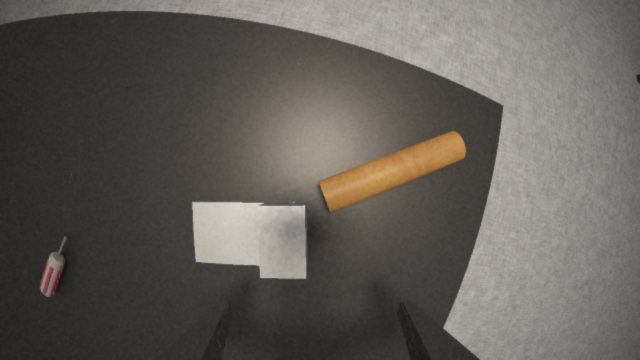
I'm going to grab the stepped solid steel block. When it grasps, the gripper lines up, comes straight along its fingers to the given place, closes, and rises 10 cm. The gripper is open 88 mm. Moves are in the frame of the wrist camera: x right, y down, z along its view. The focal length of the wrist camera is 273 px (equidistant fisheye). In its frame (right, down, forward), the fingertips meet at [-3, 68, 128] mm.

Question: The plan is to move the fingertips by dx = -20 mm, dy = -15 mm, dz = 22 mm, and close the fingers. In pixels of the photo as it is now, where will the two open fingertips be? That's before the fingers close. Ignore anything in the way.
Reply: [209, 268] and [357, 270]

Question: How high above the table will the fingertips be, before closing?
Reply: 48 mm

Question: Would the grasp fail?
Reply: Yes.
